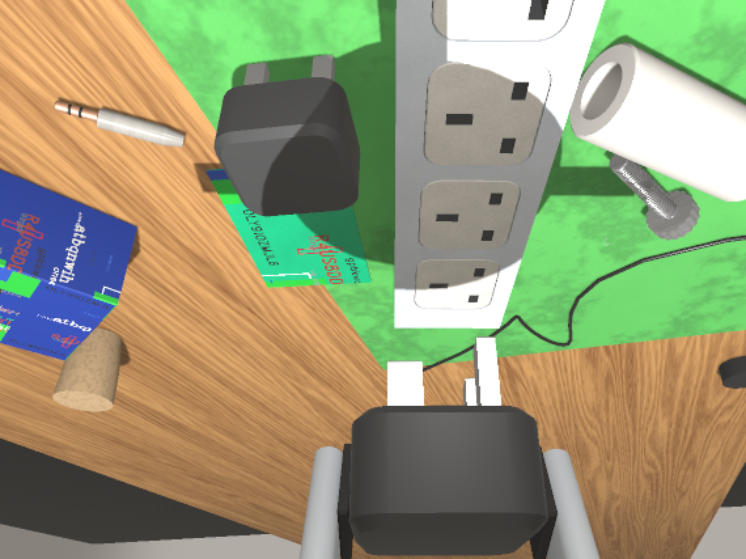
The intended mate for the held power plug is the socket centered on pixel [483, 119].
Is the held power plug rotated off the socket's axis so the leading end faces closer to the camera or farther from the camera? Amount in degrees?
Closer, 1°

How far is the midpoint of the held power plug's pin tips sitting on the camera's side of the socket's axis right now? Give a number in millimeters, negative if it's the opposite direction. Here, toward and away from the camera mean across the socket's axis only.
10.9

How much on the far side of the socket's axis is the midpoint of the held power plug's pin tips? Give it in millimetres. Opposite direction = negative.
-10.9

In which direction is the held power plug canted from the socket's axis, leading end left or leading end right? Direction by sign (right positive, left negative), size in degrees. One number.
-1

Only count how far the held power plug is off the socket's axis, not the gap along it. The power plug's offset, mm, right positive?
-16.1 mm
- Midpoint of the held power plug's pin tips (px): [436, 363]
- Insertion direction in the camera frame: [0.01, -0.88, 0.47]

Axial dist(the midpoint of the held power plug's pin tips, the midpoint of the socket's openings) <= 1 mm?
No
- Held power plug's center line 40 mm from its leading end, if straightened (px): [441, 541]
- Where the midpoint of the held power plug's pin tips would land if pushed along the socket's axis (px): [429, 97]
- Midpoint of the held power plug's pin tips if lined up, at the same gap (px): [505, 378]
